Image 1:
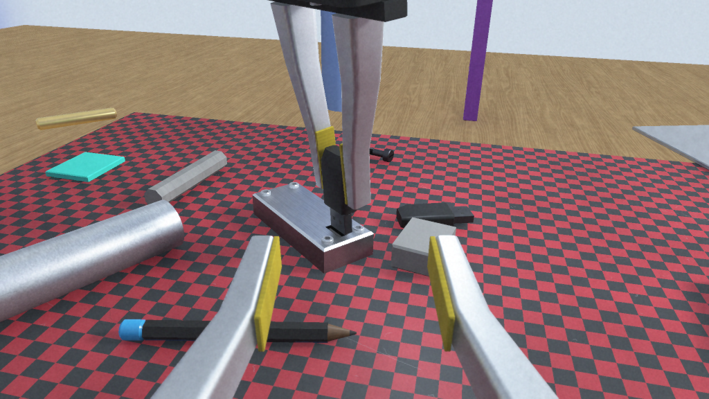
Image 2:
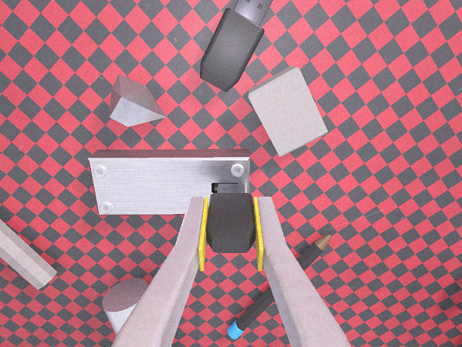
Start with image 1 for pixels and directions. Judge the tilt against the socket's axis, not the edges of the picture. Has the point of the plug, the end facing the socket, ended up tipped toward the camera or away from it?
Away from it

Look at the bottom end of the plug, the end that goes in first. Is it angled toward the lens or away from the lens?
away

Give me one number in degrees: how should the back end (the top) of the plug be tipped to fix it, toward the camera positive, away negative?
-2°

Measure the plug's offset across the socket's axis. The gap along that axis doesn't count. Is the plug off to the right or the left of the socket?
It's off to the right.

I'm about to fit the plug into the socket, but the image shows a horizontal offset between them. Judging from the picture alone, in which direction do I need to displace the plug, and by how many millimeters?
Left, 2.6 mm.

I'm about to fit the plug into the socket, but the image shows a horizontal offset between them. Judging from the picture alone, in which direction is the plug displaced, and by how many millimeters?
Right, 2.6 mm.

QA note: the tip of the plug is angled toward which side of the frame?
Right

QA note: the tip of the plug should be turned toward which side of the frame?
Left

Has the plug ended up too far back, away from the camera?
No

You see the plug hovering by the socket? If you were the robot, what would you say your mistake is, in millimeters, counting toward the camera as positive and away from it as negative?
+1.8 mm
